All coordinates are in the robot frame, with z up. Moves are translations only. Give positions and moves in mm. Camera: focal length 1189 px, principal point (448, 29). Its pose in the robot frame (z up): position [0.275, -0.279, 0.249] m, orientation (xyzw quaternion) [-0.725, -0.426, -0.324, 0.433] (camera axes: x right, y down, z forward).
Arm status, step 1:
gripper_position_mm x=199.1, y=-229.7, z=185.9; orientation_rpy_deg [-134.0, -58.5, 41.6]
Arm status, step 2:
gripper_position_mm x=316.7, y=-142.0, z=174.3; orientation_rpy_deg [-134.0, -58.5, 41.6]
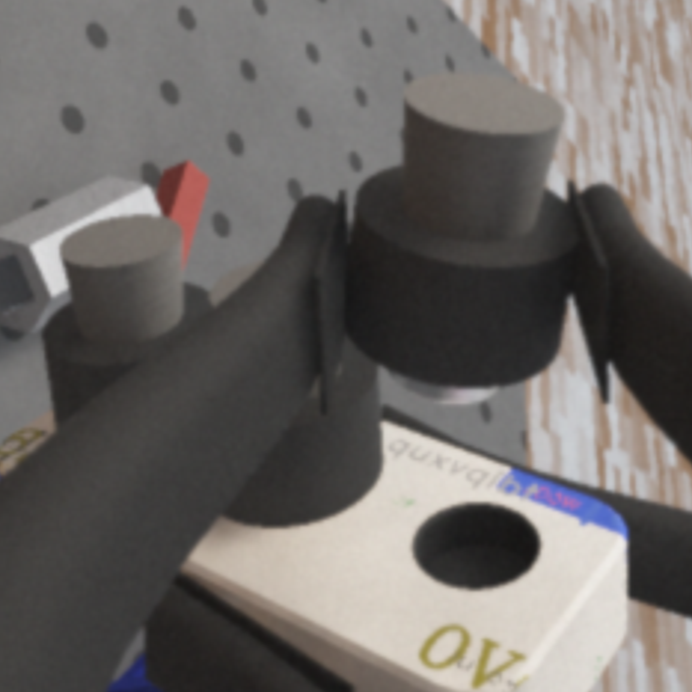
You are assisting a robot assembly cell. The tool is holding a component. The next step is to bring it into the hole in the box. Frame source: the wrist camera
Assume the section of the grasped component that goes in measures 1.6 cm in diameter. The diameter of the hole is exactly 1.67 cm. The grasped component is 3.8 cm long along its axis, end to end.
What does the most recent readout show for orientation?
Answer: [-134.0, -58.5, 41.6]
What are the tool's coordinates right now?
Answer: x=316.7, y=-142.0, z=174.3
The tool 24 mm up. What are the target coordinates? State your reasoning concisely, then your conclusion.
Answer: Now at x=316.7, y=-142.0, z=174.3
Move by x=0.0, y=0.0, z=24.0
x: 316.7 + 0.0 = 316.7
y: -142.0 + 0.0 = -142.0
z: 174.3 + 24.0 = 198.3
So: x=316.7, y=-142.0, z=198.3
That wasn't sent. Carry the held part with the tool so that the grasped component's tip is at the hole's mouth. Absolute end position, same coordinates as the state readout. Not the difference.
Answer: x=344.5, y=-138.0, z=163.8
